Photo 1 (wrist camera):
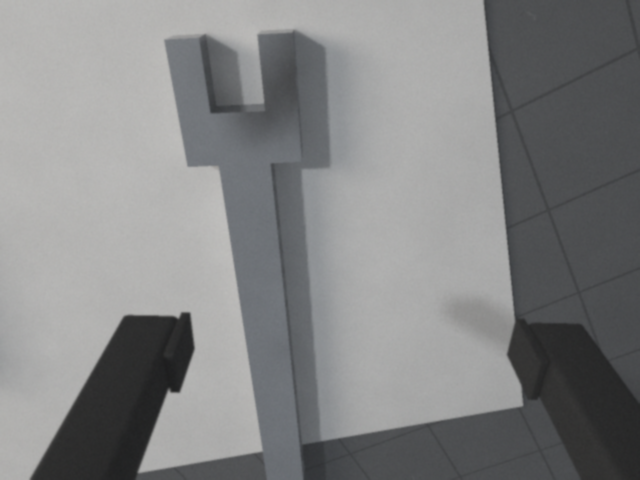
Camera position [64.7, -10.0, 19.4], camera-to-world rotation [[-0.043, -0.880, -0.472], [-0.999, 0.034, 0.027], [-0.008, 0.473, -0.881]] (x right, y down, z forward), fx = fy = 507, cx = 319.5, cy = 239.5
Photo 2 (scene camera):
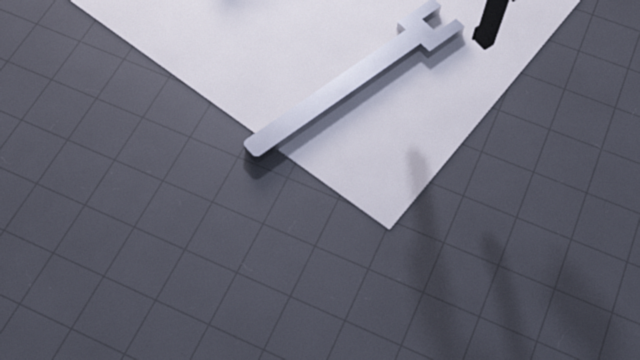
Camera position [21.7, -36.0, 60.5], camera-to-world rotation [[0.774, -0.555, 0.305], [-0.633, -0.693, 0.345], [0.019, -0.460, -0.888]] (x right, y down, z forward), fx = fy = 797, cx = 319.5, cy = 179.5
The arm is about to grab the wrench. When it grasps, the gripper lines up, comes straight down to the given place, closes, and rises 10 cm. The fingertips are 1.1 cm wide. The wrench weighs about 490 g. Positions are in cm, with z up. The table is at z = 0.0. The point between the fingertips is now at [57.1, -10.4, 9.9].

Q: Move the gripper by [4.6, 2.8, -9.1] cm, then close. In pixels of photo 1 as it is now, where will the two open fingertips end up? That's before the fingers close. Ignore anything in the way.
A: [151, 66] and [363, 70]

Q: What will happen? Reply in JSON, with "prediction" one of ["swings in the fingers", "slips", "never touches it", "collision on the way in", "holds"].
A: {"prediction": "swings in the fingers"}
